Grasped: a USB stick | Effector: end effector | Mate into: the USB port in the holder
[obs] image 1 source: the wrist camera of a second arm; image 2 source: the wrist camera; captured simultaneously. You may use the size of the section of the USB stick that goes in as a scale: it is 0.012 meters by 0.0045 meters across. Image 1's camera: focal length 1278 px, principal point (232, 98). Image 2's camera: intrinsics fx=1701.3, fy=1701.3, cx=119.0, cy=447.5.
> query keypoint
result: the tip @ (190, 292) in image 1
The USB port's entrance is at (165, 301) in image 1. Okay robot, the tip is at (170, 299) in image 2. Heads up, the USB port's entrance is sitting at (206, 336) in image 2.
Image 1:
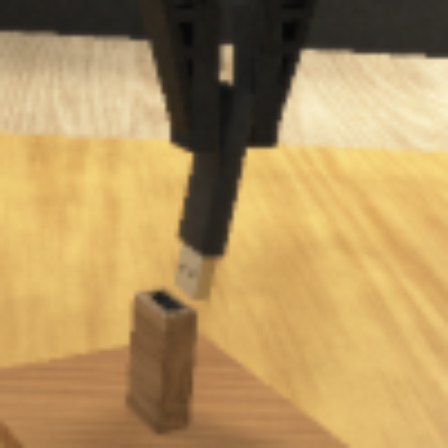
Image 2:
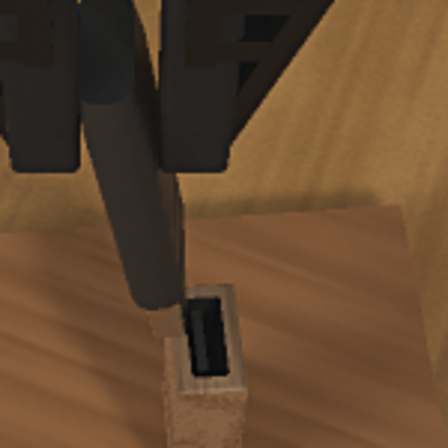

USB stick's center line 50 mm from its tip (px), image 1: (230, 100)
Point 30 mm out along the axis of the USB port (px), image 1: (174, 188)
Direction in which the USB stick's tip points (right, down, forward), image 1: [-0.20, 0.97, 0.14]
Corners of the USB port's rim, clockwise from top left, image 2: (183, 298), (220, 296), (230, 375), (192, 378)
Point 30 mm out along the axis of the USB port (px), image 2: (215, 207)
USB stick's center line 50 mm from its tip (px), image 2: (110, 66)
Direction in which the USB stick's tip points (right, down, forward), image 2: [0.16, 0.43, 0.89]
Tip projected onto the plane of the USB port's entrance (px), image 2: (169, 312)
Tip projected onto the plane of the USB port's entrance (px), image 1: (189, 305)
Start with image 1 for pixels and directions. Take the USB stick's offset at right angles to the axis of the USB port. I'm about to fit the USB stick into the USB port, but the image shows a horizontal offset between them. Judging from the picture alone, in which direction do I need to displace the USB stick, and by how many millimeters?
Left, 6.1 mm.
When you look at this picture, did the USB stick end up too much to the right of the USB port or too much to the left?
right
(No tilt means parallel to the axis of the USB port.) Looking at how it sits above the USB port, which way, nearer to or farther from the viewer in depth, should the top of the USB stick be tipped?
Toward the viewer
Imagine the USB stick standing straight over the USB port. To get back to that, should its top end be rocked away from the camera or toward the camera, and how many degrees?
Toward the camera, 5 degrees.
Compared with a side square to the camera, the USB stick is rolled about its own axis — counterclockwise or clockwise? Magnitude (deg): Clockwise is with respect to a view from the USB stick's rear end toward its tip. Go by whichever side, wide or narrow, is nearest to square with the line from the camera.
Can't tell exactly from this view: somewhere between 8° counterclockwise and 52° counterclockwise. I'd look again from closer, or from another side.
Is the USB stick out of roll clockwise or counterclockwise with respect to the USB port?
Clockwise
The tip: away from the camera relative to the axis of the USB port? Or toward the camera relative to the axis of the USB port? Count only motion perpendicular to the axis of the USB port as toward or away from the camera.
Toward
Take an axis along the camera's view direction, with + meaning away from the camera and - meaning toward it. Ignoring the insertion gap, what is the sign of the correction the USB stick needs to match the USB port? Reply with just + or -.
+
